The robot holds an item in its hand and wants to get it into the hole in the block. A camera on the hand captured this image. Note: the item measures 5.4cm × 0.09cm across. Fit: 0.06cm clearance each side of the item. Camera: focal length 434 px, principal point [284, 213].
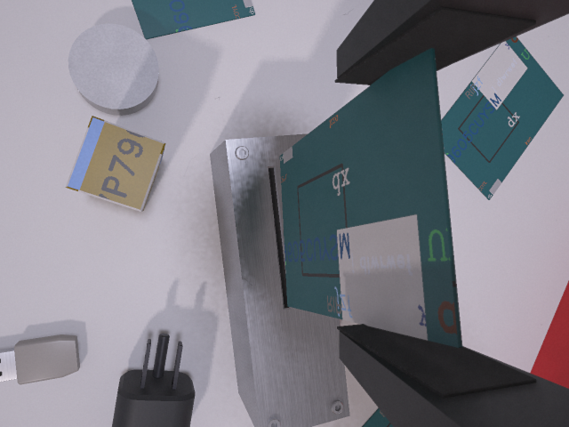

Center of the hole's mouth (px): [279, 238]
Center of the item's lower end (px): [284, 229]
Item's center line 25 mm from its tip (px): [311, 222]
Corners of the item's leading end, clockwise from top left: [279, 159], [282, 159], [289, 302], [287, 302]
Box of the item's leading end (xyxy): [279, 159, 289, 302]
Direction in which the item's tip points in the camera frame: [-0.33, 0.12, 0.94]
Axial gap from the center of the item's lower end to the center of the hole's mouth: 13.2 mm
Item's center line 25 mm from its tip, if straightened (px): [308, 233]
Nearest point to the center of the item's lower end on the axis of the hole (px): [289, 241]
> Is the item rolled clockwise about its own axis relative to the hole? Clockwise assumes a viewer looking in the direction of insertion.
Yes
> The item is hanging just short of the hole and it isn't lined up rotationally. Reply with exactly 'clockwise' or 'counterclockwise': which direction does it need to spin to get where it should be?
counterclockwise
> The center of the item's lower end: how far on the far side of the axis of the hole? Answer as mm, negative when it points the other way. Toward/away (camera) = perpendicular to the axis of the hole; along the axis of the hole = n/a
-2.8
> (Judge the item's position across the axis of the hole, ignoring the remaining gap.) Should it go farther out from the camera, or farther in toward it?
Farther out from the camera, 2.8 mm.
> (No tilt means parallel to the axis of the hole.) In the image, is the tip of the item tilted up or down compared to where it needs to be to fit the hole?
down
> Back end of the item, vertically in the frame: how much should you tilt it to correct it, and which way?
8°, down
